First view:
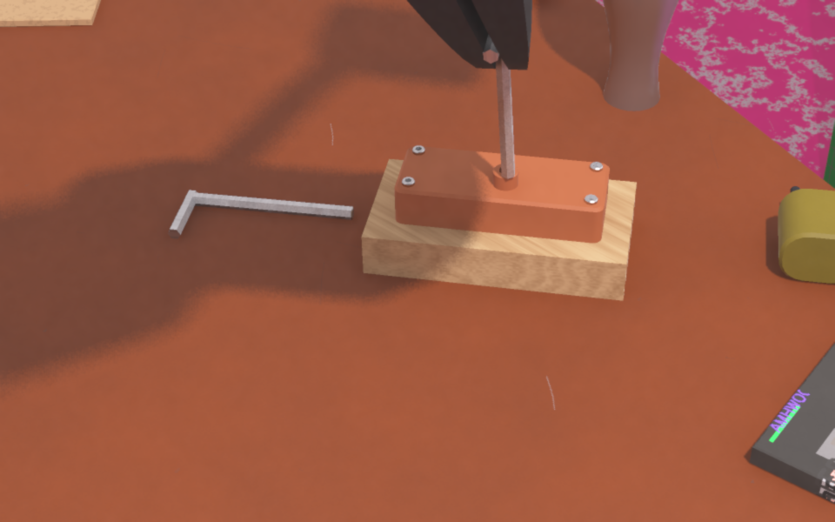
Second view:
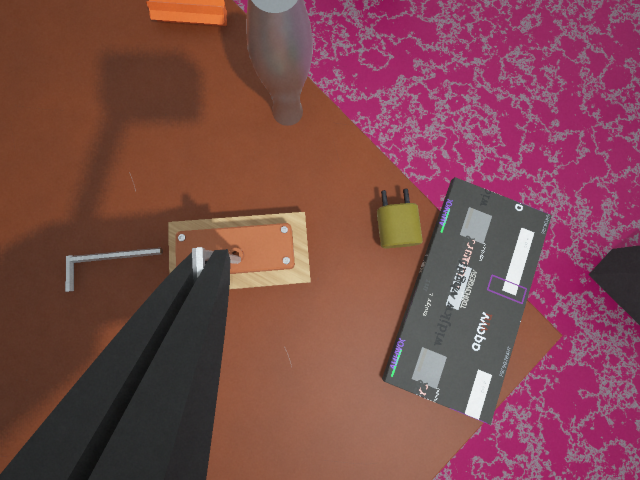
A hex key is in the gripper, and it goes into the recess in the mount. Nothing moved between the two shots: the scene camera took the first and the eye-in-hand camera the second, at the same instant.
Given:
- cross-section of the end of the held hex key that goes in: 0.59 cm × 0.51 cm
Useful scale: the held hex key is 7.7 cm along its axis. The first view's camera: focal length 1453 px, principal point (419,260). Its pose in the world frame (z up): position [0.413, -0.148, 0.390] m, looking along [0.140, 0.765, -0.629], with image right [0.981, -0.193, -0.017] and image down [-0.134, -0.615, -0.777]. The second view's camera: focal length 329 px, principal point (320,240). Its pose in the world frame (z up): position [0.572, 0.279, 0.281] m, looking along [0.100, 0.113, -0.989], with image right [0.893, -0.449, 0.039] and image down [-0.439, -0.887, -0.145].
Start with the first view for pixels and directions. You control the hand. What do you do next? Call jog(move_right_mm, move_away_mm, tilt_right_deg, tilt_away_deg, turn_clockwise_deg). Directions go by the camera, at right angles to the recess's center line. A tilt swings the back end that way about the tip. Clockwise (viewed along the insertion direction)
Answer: jog(-1.1, 3.9, 3, 2, 0)
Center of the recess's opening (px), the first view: (505,170)
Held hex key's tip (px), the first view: (508,175)
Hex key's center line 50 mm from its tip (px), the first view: (503,72)
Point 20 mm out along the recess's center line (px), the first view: (506,129)
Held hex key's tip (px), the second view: (237,259)
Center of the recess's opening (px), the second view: (235,254)
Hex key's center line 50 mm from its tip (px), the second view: (214,256)
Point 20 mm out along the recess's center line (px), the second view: (228,251)
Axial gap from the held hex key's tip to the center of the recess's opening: 0.3 mm
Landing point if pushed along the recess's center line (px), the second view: (237,259)
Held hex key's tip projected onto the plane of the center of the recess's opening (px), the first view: (508,175)
